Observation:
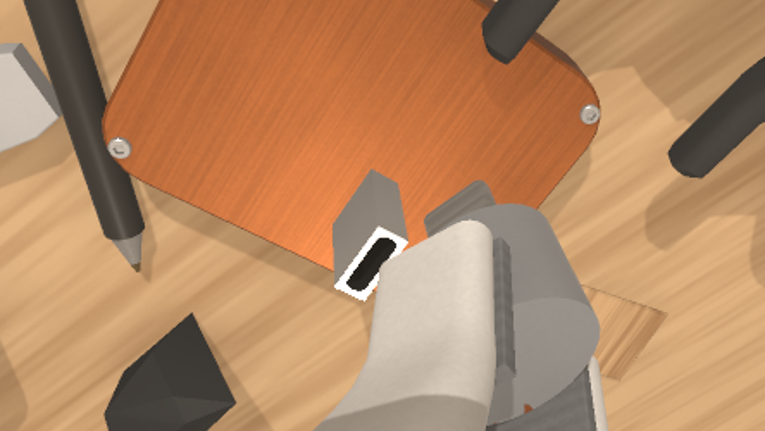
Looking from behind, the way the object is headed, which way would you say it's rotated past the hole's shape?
Clockwise.
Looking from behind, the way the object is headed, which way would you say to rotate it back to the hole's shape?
Counterclockwise.
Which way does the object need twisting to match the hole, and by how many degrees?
Counterclockwise, 19°
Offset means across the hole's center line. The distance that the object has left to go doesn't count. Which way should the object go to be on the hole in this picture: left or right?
left
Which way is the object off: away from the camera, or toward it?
toward
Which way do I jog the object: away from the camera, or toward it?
away
